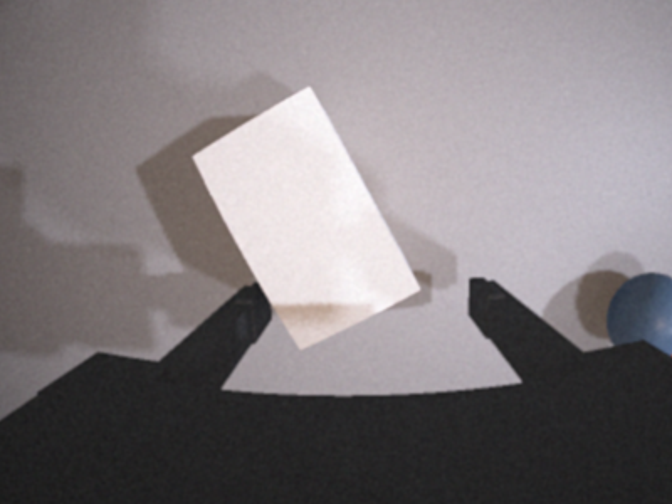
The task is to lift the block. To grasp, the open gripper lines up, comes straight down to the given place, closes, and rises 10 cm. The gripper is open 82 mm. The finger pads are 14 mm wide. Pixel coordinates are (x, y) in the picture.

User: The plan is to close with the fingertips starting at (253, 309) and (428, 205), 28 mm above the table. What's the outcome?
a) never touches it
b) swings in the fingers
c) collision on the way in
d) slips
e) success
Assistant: e
